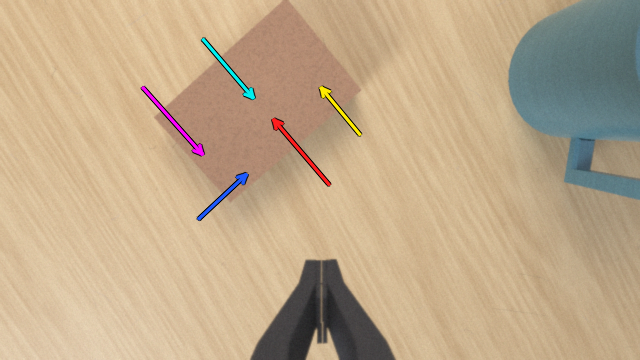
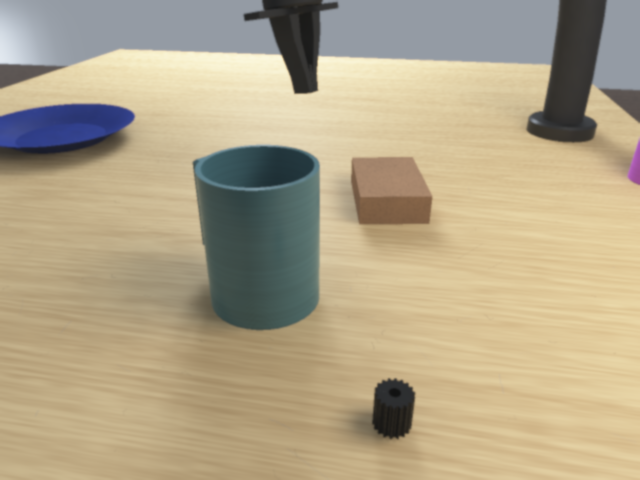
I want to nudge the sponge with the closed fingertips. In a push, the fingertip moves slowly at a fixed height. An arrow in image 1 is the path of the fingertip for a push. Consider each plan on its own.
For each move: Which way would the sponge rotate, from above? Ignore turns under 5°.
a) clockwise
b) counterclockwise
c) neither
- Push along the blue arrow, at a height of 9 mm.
b
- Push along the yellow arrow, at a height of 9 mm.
b
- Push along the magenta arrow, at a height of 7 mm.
b
